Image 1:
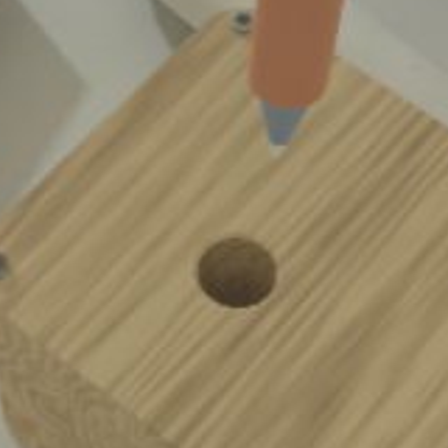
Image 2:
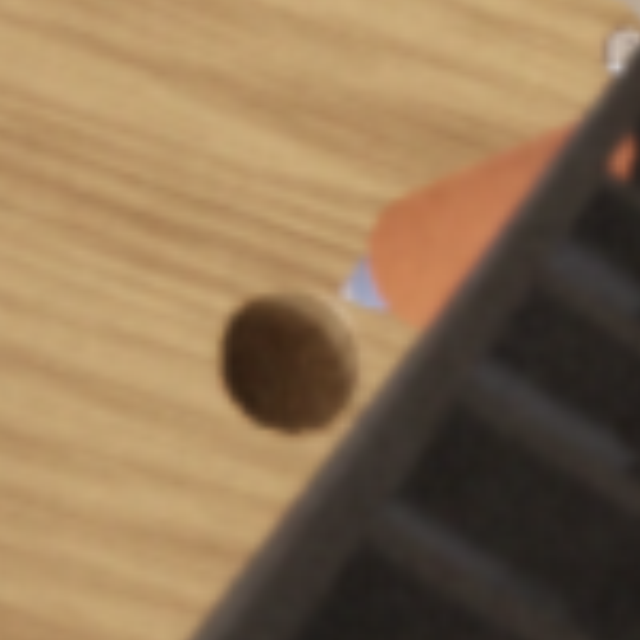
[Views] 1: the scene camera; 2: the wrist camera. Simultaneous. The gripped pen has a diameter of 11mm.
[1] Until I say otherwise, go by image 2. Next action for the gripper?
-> Shift the gripped pen 3.9 mm down in the image and 4.1 mm away from the camera. Then guide it straight in.
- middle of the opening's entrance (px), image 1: (237, 270)
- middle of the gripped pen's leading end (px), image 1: (276, 154)
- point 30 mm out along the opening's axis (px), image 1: (250, 169)
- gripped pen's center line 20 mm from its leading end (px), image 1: (288, 71)
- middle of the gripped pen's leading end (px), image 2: (347, 293)
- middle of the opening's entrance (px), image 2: (292, 361)
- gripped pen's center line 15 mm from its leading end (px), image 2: (415, 267)
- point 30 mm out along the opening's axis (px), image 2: (416, 319)
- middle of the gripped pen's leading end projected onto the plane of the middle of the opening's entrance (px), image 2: (236, 334)
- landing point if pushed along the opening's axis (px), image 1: (262, 250)
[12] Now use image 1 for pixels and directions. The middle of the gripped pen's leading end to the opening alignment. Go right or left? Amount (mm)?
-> 3.5 mm left
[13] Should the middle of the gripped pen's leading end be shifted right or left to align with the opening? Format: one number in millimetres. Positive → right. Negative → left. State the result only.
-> -3.5
